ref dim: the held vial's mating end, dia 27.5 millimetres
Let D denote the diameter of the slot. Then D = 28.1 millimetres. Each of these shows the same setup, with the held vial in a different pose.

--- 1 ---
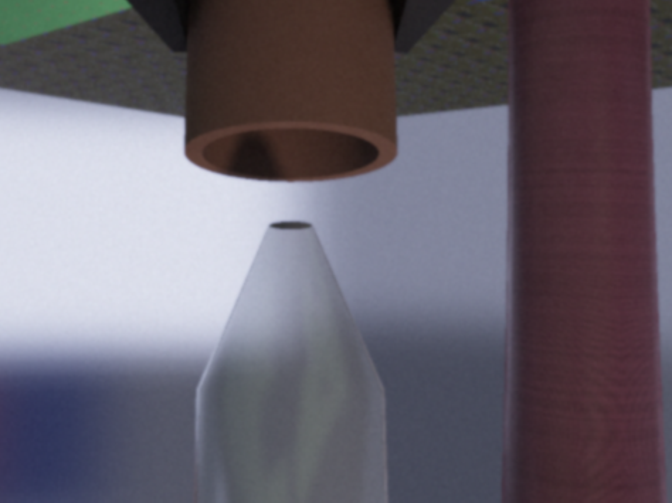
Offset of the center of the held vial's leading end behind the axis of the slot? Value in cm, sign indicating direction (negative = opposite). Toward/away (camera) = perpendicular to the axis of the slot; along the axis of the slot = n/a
0.00

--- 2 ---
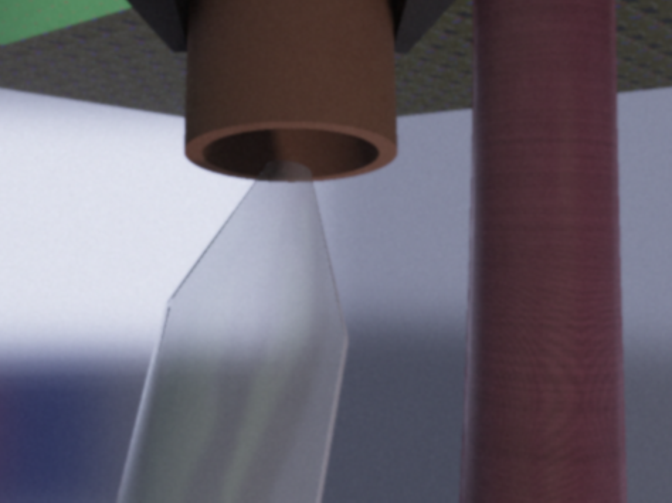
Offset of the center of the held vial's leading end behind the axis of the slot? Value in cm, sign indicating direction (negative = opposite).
-0.01

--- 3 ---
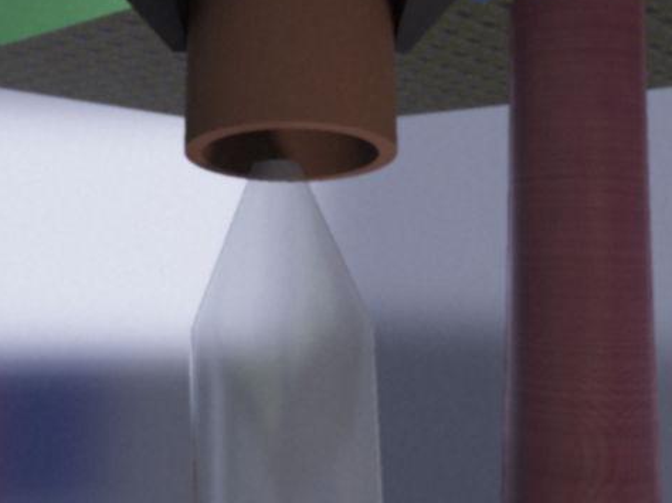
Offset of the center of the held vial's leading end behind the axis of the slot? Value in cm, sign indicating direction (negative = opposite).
-0.25

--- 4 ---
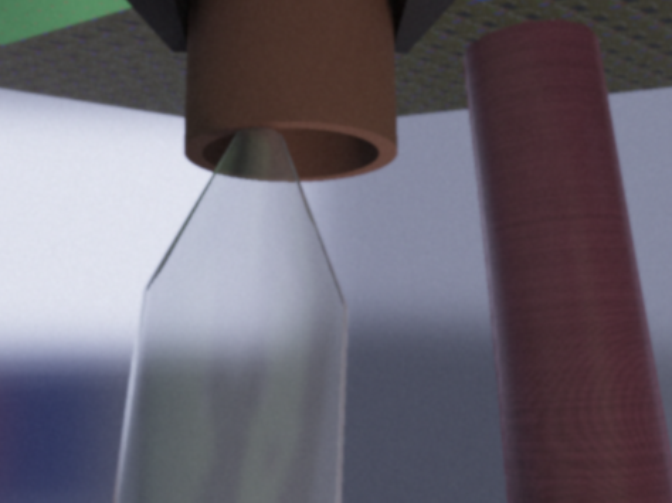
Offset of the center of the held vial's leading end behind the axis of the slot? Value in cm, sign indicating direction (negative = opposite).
-1.16
